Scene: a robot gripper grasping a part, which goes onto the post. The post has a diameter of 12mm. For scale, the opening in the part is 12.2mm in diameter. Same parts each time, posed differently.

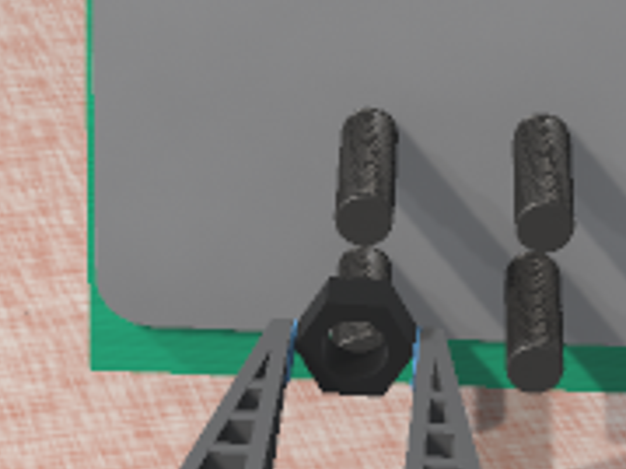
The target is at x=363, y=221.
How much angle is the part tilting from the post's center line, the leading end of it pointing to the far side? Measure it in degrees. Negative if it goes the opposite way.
0
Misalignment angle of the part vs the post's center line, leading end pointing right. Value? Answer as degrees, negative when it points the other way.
+2
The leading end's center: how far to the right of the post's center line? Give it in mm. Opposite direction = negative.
+0.2
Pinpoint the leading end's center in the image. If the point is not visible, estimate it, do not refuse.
x=358, y=323
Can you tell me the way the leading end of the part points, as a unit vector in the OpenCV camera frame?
[0.17, -0.50, 0.85]

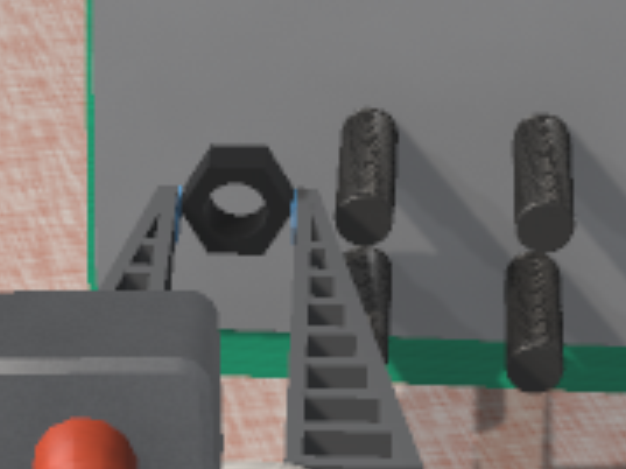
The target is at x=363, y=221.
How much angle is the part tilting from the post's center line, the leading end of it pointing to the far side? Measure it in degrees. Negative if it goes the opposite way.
0
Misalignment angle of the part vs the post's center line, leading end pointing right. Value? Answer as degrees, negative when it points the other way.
0
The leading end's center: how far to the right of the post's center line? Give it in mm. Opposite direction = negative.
-25.3
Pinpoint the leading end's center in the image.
x=239, y=187
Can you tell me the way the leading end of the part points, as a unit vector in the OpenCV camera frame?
[0.15, -0.50, 0.85]

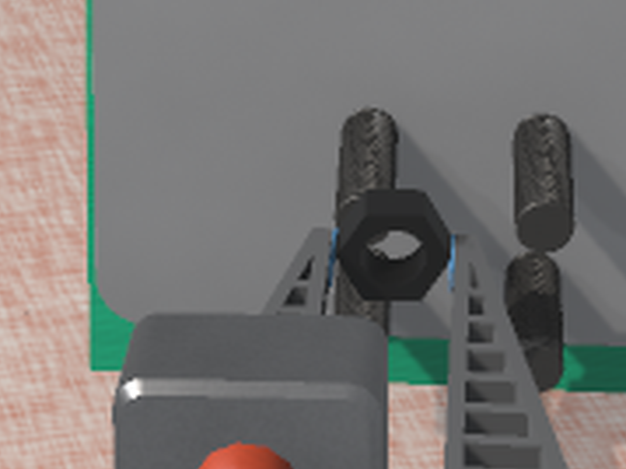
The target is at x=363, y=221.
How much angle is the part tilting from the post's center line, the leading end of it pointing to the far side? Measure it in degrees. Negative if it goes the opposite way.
-3
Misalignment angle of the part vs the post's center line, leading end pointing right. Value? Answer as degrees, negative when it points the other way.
-2
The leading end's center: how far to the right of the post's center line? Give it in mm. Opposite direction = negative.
+5.9
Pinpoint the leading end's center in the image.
x=393, y=231
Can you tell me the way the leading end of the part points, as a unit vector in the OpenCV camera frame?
[0.11, -0.55, 0.83]

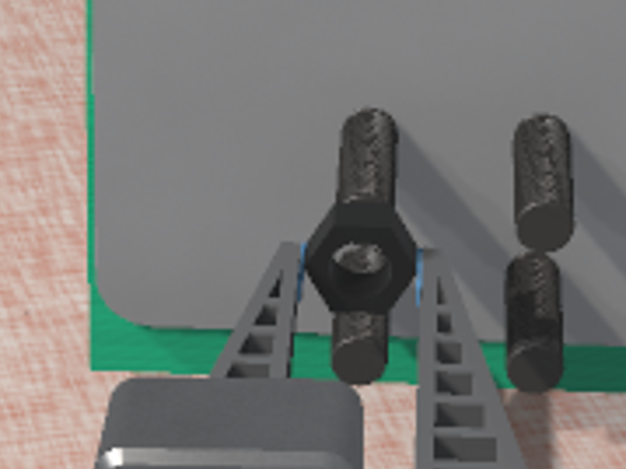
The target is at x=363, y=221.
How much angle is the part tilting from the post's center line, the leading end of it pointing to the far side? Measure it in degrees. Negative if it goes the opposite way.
0
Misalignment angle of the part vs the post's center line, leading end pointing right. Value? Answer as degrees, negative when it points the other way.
0
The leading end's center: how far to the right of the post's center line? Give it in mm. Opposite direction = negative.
0.0
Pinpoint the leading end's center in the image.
x=362, y=245
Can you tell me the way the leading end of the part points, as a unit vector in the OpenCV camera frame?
[0.14, -0.51, 0.85]
